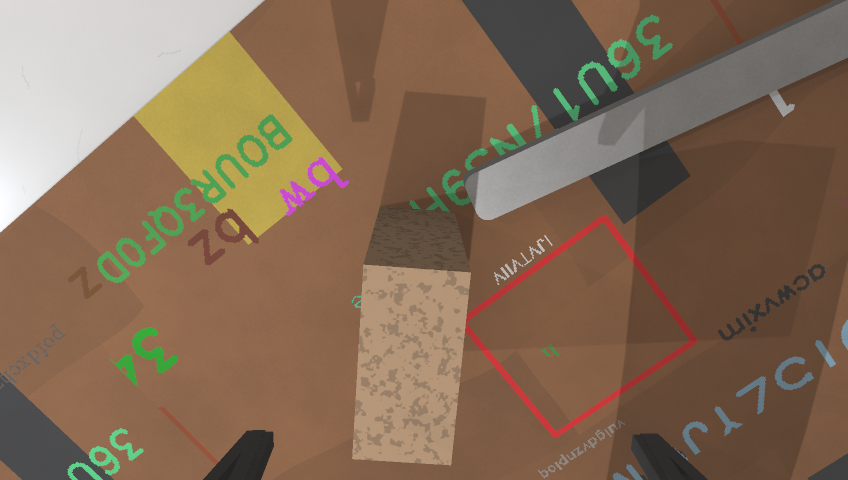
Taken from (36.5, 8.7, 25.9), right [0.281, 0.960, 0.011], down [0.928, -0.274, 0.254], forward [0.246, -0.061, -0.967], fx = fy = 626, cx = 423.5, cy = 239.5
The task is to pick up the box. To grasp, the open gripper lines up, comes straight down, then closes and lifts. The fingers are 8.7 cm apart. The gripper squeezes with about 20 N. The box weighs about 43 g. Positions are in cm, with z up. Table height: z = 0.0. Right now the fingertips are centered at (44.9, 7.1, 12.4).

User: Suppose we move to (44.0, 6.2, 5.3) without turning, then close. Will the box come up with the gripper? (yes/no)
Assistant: yes
